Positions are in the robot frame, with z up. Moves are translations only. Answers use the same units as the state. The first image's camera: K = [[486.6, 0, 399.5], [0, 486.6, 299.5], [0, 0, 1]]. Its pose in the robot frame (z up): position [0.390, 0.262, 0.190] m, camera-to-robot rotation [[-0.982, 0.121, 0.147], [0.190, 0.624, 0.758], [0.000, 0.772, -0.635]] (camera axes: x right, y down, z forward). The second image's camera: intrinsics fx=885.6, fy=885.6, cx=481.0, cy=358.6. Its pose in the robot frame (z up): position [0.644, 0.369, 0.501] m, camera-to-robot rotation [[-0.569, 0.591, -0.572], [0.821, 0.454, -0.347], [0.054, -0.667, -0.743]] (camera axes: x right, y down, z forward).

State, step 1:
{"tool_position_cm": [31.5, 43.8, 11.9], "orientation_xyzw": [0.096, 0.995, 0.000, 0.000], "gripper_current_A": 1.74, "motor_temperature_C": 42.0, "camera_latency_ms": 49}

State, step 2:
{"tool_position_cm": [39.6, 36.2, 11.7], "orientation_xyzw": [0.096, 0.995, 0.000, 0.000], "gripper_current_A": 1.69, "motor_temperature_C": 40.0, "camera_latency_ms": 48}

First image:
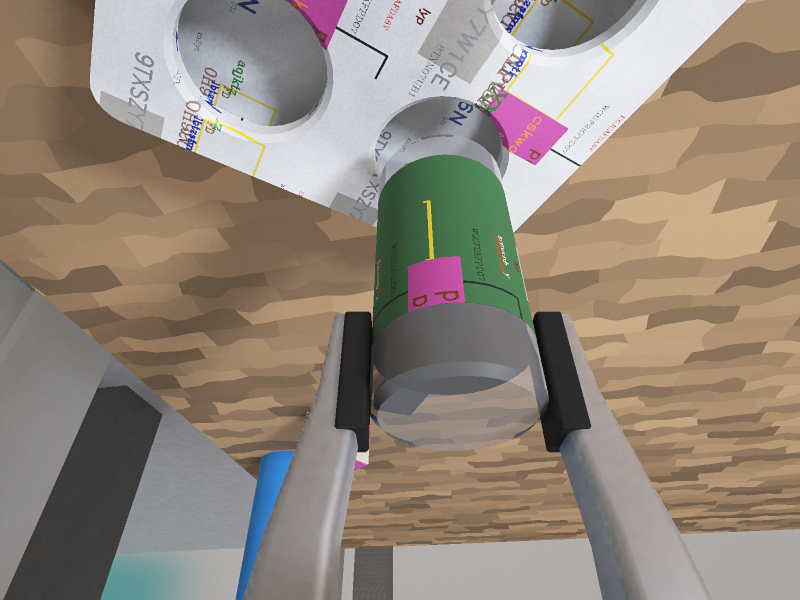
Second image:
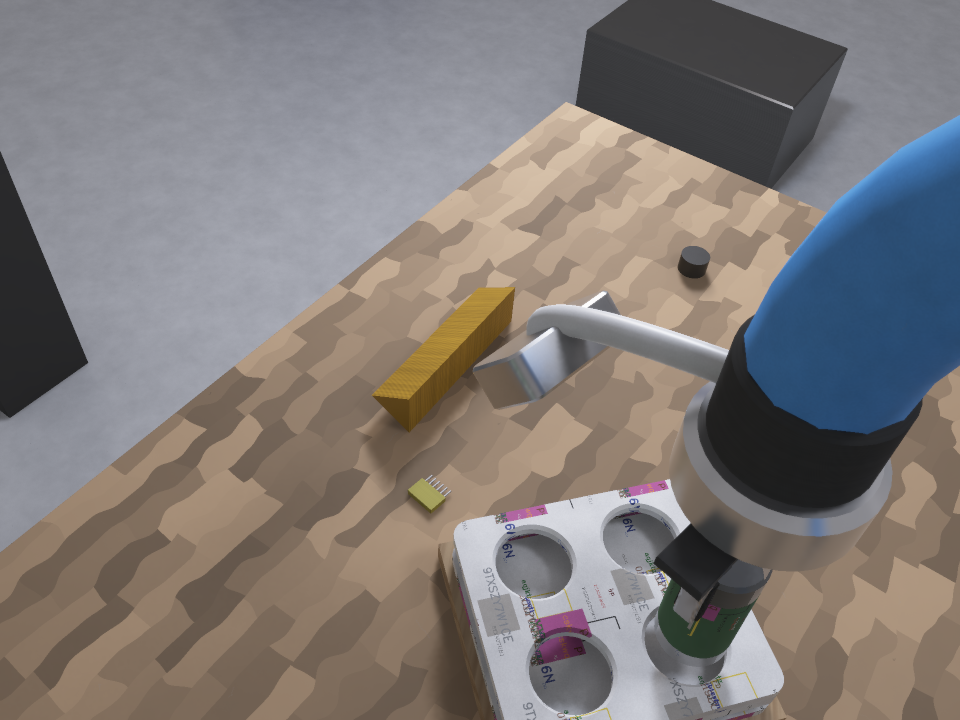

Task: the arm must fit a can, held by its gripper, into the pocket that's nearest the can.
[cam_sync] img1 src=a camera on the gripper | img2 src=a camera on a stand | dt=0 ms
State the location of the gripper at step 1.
[31.5, 43.8, 11.9]

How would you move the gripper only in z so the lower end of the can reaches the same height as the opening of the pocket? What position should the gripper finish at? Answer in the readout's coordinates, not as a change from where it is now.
[39.6, 36.2, 10.4]
